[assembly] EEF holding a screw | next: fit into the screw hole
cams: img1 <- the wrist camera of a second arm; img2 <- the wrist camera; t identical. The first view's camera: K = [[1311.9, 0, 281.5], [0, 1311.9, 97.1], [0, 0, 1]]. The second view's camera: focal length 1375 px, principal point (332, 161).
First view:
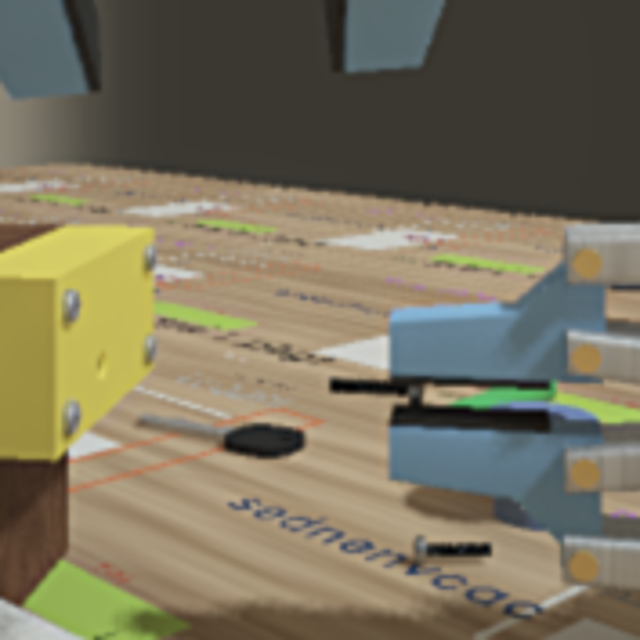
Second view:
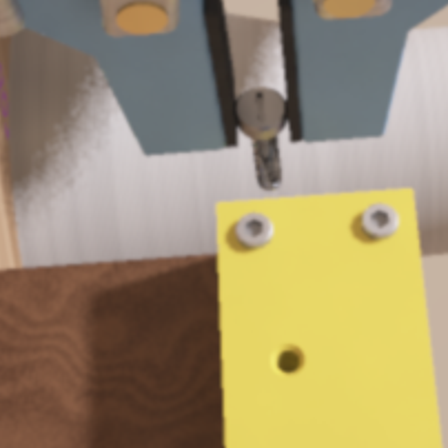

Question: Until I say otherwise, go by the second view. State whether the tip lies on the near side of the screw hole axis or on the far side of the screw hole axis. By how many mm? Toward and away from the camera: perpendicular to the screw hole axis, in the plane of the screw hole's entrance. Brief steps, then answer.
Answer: The second view: tip at (269, 180), screw hole at (287, 359)
The first view: tip at (329, 384), screw hole at (102, 366)
Let g be the gap along the axis, d the offset away from the second view's camera, and s the offset to the right in the second view
s ≈ 0.6 mm
In the second view it looks 20.8 mm out along the axis: 0.34 g + 0.94 d = 20.8
In the first view it looks 38.7 mm out along the axis: 0.96 g - 0.27 d - 0.08 s = 38.7
Solving: g = 42.3 mm, d = 6.8 mm
So: 6.8 mm to the far side
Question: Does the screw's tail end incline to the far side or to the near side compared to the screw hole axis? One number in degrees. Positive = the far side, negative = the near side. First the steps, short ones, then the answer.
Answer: Tip at (269, 180)
10 mm back along its center line: (264, 136)
If it were straight, that would be at (264, 139)
The difference has a component of 3.0 px to the far side
At about 7.92 px/mm, that's 3.0 / 7.92 = 0.4 mm
Its tail end leans asin(0.4 / 10) = 2° that way, so its tip points to the near side
So: 2
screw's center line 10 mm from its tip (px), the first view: (387, 388)
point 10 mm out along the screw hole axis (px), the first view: (155, 368)
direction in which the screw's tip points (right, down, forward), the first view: [-0.98, -0.01, 0.19]
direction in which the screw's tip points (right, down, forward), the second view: [0.02, 0.50, 0.87]
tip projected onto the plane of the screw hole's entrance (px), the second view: (286, 314)
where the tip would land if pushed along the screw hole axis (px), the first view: (90, 374)
